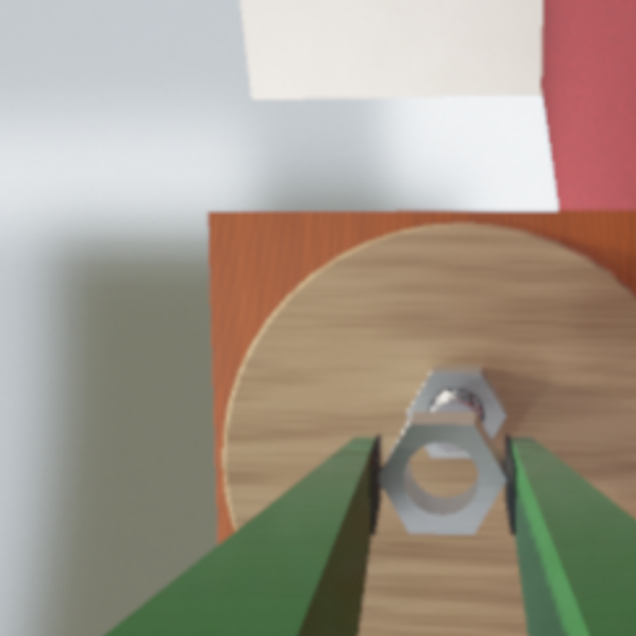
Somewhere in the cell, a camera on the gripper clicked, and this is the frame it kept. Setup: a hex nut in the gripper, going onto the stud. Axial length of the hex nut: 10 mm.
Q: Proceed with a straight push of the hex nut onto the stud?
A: Yes. It's lined up and straight, so guide it straight on.
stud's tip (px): (453, 426)
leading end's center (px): (445, 463)
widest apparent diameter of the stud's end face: 54 px
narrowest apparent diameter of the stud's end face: 53 px
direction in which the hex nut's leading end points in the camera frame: [0.06, -0.12, 0.99]
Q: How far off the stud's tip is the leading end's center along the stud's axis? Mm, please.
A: Unclear when looking along the axis: roughly 25 to 46 mm. A look from the side would settle it.
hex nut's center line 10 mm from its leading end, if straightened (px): (441, 478)
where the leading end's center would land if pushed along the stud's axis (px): (453, 428)
